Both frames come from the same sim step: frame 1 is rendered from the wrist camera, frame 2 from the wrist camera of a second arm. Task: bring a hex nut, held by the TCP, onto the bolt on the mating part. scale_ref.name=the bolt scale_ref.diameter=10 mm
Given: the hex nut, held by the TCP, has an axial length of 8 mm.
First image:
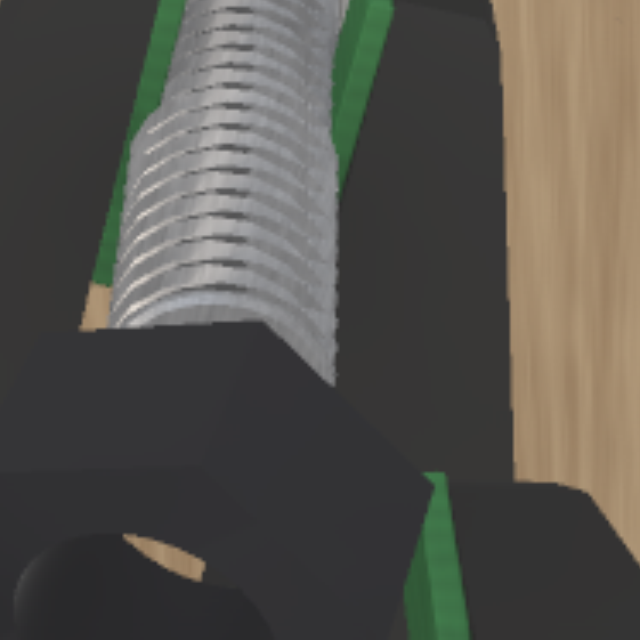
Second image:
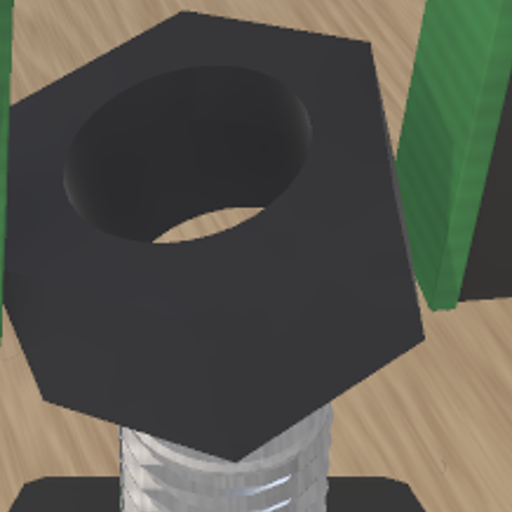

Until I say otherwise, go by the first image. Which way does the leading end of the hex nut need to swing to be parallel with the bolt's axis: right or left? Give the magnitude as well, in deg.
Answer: Left, 13°
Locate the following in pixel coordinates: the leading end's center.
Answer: (211, 487)
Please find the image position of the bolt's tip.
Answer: (217, 390)
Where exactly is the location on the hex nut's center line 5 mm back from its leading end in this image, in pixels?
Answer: (174, 576)
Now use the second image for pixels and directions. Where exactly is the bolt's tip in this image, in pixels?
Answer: (225, 384)
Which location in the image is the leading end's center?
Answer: (229, 292)
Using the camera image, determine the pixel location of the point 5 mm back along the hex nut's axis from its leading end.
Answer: (204, 210)
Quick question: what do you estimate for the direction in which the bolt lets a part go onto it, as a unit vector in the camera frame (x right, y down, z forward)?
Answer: [0.00, 0.83, 0.56]
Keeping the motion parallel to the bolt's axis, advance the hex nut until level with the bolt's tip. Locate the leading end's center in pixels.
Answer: (226, 383)
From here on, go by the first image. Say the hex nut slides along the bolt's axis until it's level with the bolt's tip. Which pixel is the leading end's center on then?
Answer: (218, 390)
